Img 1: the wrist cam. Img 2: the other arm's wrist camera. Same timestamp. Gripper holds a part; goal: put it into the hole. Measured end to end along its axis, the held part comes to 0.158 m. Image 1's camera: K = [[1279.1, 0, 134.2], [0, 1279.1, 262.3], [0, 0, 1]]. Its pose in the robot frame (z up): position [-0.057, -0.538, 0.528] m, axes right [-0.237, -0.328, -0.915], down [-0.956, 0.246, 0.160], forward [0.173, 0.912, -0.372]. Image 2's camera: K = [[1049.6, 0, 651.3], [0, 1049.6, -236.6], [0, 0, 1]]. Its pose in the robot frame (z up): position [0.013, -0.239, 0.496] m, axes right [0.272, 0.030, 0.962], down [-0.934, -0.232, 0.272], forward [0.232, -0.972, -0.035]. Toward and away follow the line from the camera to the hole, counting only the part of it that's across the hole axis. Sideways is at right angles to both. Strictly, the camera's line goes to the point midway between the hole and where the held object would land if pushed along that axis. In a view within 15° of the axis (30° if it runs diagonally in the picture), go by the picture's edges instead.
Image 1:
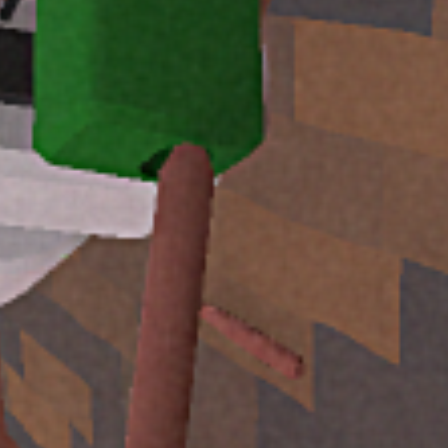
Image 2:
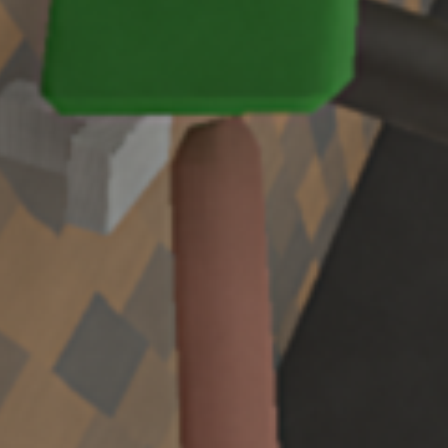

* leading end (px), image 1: (189, 155)
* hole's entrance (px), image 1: (176, 163)
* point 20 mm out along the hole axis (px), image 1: (177, 290)
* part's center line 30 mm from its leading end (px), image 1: (165, 357)
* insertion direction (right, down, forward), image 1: [0.00, -0.95, 0.30]
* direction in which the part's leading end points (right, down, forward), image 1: [0.12, -0.93, 0.35]
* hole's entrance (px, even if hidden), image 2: (162, 105)
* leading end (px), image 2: (215, 121)
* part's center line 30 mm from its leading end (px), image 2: (227, 380)
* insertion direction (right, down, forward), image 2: [0.01, -0.98, 0.19]
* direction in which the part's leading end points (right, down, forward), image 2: [-0.12, -0.98, 0.18]
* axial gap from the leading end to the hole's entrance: 3.3 mm
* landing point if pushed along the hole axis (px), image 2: (217, 93)
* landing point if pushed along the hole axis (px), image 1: (188, 134)

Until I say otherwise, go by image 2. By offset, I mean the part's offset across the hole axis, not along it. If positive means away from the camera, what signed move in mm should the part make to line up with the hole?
-9.4 mm

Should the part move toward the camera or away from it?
toward

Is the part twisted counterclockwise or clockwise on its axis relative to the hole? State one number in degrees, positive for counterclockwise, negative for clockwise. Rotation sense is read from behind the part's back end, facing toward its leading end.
22

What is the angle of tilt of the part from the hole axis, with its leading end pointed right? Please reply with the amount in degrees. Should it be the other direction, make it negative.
-7

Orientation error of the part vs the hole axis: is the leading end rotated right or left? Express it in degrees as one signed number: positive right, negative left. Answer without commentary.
-7

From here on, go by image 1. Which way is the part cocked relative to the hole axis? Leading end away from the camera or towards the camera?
away

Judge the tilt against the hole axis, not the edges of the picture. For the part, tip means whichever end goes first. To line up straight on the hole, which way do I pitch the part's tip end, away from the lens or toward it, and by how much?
Toward the lens, 3°
